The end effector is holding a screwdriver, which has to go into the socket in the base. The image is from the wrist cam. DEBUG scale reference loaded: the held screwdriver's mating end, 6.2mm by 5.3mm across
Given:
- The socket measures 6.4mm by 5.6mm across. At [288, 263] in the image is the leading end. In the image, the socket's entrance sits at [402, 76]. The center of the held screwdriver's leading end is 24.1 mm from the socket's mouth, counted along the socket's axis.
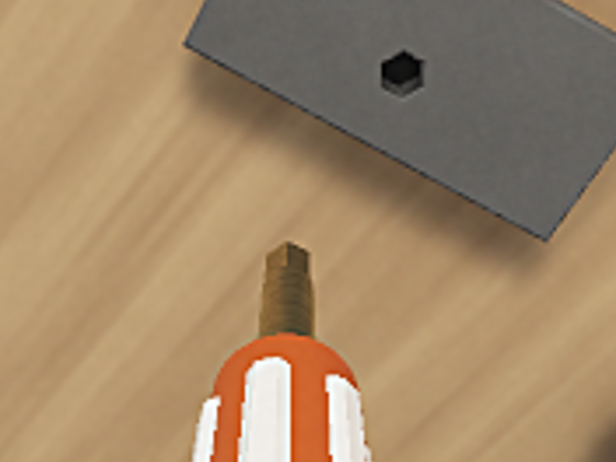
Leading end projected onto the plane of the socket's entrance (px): [294, 201]
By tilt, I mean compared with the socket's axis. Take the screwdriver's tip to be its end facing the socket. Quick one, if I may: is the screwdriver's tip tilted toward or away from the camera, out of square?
Away
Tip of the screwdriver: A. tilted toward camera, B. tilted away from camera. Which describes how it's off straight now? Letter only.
B
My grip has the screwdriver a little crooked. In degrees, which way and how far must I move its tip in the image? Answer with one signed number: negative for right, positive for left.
-2°
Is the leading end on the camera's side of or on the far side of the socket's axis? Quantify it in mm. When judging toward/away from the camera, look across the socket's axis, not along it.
Far side, 16.8 mm
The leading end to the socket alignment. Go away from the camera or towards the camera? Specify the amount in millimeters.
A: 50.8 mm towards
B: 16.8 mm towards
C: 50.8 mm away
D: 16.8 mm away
B
